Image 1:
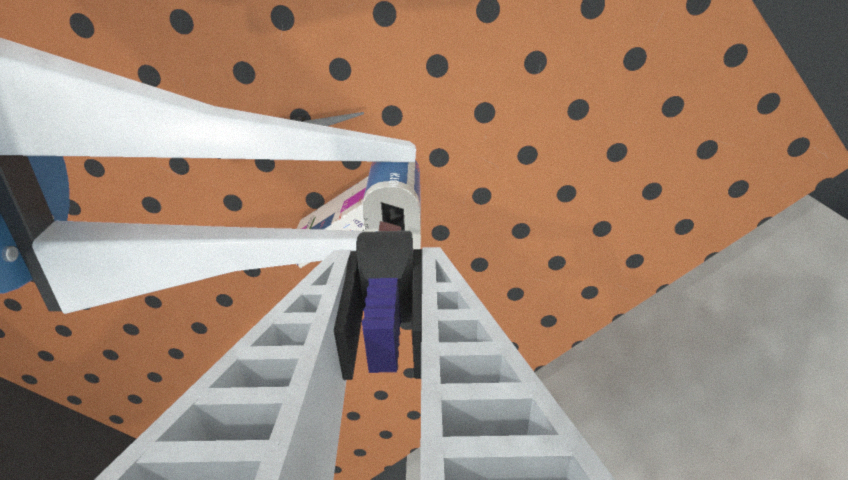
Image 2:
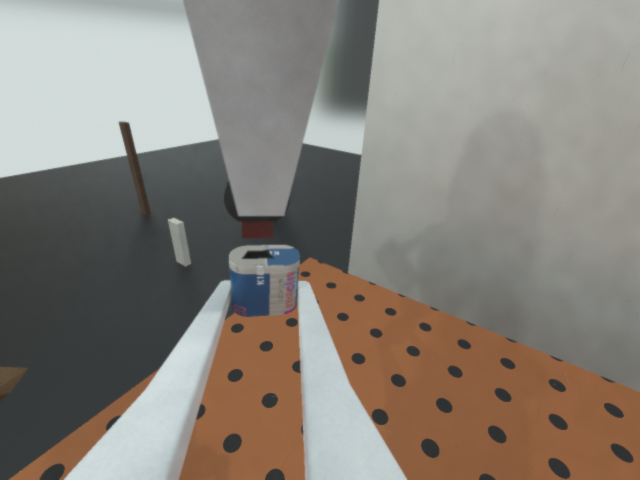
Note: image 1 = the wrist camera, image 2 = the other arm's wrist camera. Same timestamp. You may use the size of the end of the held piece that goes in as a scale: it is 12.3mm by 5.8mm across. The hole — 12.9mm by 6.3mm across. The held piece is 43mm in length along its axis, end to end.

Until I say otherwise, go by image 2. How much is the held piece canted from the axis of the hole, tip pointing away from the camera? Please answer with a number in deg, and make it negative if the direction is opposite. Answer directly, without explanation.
0.0
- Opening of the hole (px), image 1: (393, 221)
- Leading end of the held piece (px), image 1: (391, 237)
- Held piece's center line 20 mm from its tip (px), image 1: (387, 282)
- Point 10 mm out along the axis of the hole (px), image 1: (391, 239)
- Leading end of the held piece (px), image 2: (257, 235)
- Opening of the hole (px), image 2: (258, 254)
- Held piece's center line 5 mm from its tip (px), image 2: (257, 223)
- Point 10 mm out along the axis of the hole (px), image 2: (257, 233)
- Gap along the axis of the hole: 0.9 cm
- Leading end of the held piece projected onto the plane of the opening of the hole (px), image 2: (258, 254)
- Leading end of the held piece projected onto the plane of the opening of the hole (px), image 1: (393, 221)
